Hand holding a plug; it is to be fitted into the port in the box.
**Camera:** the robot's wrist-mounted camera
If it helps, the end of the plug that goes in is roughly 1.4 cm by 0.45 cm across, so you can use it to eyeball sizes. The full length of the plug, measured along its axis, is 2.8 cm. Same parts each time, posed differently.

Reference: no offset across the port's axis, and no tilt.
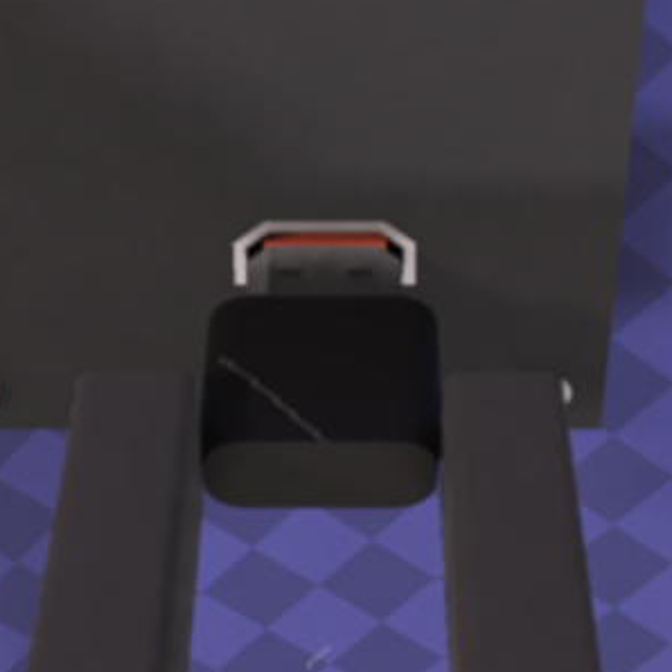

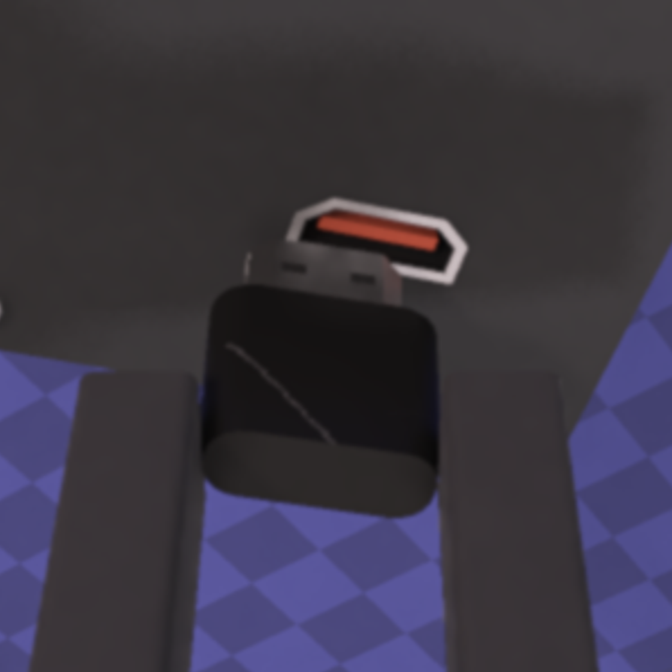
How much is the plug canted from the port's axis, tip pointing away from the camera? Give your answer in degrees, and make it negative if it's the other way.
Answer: +3

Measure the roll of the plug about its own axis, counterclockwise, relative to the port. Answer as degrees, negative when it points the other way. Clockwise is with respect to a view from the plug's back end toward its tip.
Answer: +6
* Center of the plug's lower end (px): [324, 264]

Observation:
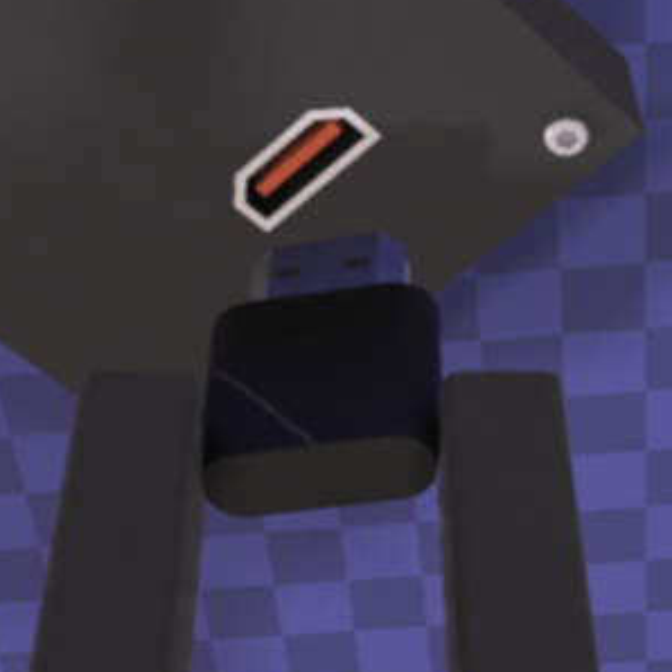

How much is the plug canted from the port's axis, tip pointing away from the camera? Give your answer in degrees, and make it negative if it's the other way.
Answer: -2

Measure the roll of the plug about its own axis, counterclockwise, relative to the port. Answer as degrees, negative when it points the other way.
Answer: -34
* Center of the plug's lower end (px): [329, 256]

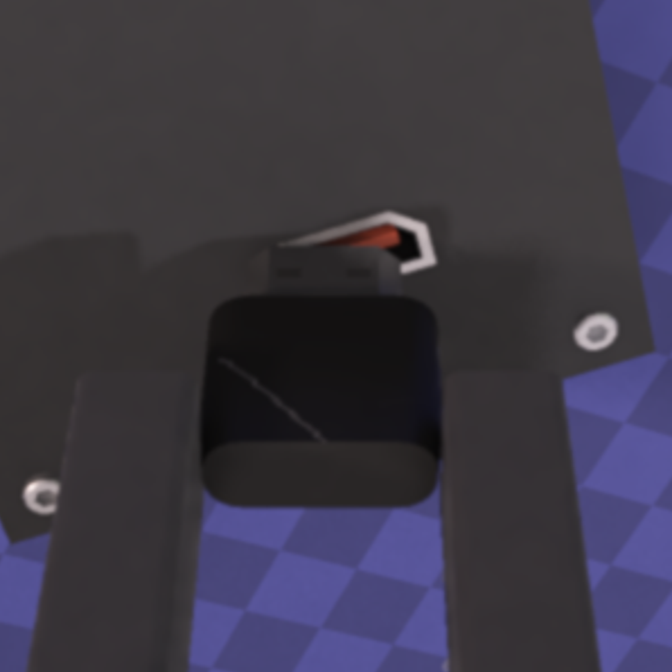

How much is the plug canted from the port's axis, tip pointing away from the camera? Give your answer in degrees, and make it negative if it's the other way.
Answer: 0

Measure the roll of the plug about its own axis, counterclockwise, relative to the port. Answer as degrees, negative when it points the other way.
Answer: -14
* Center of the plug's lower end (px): [324, 264]

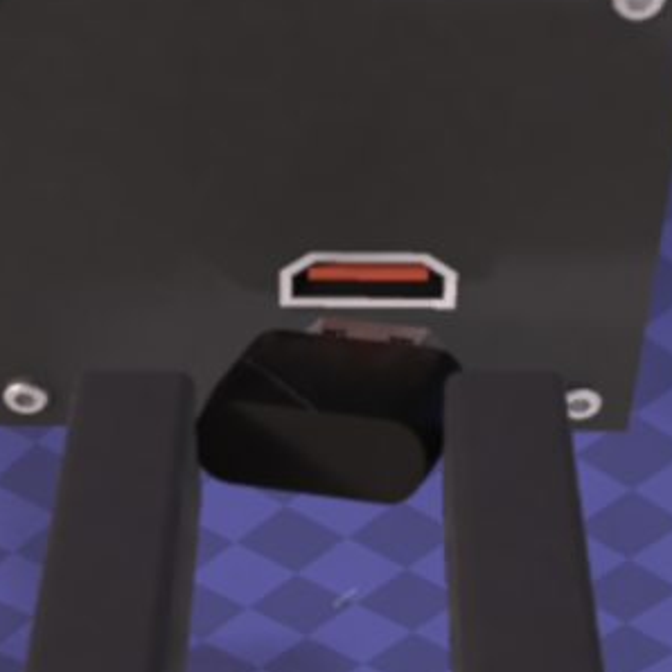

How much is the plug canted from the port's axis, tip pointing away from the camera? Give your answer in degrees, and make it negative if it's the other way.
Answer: +29

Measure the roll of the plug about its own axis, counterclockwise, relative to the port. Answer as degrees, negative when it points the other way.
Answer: +1
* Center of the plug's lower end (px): [375, 345]

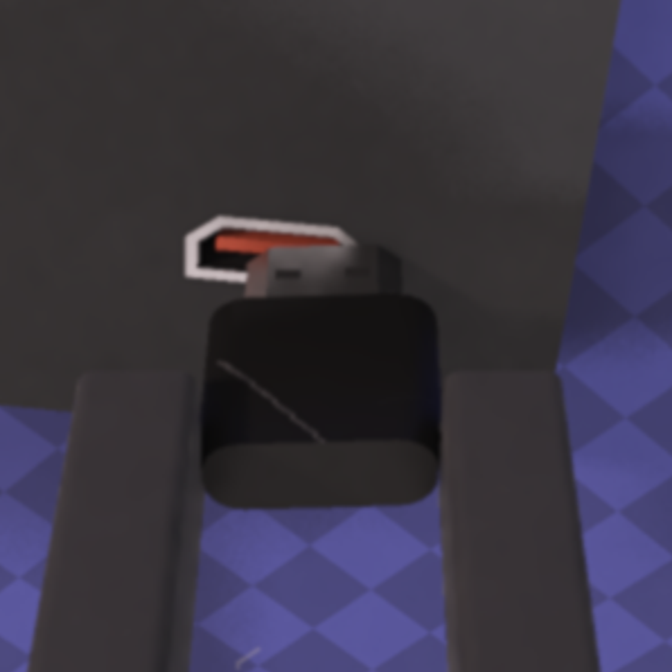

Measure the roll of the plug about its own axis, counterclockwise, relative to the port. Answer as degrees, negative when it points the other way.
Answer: +6
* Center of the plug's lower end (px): [324, 264]
